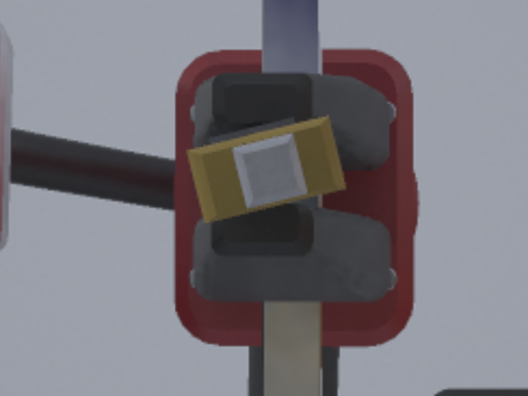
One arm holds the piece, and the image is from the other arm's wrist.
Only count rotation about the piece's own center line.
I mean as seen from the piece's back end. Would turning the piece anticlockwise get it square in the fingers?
yes
